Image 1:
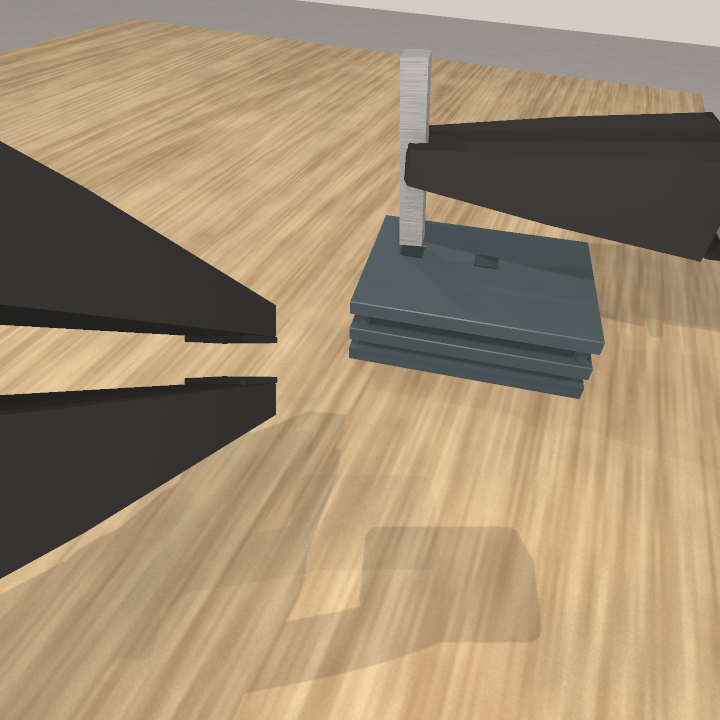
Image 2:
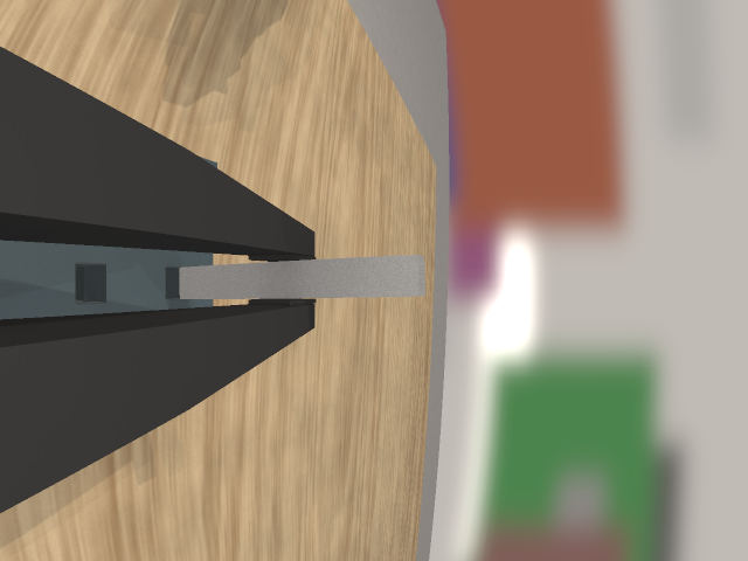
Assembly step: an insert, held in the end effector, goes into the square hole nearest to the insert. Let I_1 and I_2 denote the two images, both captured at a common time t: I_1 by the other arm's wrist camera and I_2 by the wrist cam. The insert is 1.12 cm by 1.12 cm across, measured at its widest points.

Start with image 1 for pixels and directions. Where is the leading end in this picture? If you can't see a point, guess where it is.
[412, 239]
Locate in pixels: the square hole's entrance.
[412, 250]
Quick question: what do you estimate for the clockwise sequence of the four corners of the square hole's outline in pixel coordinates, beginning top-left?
[403, 242], [425, 246], [422, 258], [399, 254]
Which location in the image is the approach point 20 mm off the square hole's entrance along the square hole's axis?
[416, 214]
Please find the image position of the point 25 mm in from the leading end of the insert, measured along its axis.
[413, 193]
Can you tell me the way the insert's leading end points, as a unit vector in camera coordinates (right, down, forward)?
[0.05, 0.72, 0.69]
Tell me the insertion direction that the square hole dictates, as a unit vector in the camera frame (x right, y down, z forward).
[-0.03, 0.73, 0.68]
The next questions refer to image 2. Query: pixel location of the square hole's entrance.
[177, 283]
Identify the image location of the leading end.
[189, 283]
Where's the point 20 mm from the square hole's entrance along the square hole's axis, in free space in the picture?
[215, 283]
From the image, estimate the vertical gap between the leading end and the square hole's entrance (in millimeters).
6.1
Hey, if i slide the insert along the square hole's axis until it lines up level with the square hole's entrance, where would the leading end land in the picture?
[178, 283]
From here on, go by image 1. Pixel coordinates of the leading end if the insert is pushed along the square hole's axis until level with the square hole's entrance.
[411, 250]
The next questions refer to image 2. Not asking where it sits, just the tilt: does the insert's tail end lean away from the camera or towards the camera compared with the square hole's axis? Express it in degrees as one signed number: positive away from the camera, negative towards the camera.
4
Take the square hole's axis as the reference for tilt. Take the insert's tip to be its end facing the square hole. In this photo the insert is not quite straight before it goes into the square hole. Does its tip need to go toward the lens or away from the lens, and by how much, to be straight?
Away from the lens, 4°
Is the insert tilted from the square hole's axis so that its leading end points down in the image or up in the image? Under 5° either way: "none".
none
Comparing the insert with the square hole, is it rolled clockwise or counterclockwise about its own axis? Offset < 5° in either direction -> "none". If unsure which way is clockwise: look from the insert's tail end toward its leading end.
none
